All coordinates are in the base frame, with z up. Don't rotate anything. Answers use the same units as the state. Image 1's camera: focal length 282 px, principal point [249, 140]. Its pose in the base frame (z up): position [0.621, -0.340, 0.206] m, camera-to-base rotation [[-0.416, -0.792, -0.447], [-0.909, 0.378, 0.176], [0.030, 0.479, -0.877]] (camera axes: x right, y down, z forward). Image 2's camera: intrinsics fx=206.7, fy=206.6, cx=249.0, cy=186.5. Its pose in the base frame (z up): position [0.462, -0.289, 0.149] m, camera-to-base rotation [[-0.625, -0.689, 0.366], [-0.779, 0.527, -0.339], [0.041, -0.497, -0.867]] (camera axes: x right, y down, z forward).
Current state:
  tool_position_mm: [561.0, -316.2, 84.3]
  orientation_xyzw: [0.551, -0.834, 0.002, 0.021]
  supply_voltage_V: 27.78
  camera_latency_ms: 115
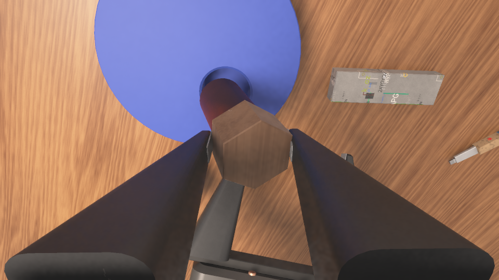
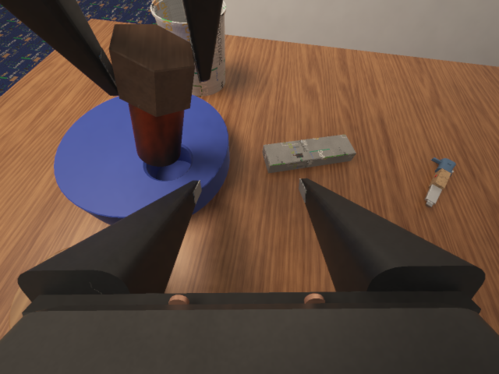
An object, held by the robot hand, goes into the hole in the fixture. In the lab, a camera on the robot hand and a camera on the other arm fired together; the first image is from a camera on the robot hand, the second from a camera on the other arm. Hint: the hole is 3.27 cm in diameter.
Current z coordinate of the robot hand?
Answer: 84.3
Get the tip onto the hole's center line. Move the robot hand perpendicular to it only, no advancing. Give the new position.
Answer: [559.7, -318.7, 84.3]
